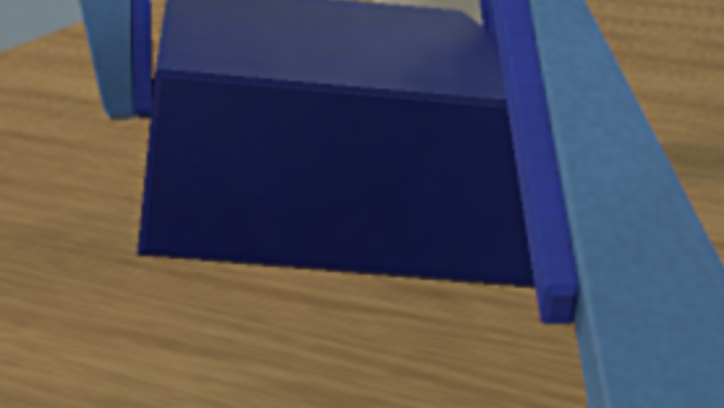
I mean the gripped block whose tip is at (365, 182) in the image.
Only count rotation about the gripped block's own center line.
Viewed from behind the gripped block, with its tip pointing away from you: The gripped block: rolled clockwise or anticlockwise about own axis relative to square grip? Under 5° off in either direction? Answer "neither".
anticlockwise
